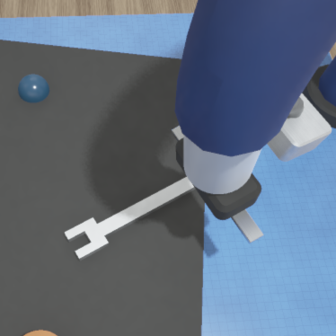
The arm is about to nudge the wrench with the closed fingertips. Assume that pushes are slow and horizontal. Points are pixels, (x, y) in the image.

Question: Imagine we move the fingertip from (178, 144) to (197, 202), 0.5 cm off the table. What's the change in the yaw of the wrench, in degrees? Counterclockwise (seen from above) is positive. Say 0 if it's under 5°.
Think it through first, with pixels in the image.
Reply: In the image, it goes mostly down.
The center of mass is at (137, 211).
The push's line passes right of the center of mass.
Pushing down, right of the center of mass, turns it clockwise.
Answer: -20
